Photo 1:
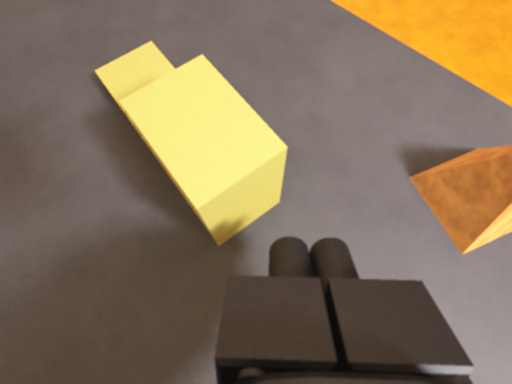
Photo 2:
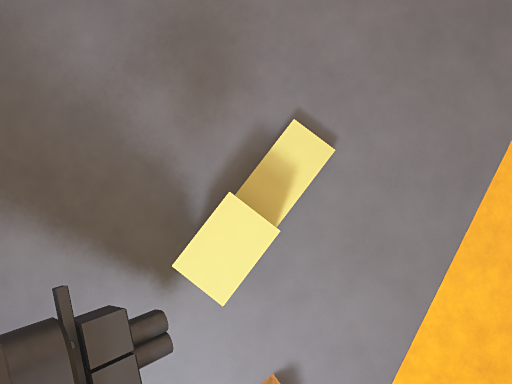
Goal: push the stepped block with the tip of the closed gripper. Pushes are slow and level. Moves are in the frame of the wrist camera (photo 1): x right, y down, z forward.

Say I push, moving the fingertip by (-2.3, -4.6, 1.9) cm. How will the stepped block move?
It slides, and turns counterclockwise by about 5° (seen from above).

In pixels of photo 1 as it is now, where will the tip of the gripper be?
(245, 140)

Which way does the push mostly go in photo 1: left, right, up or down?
up
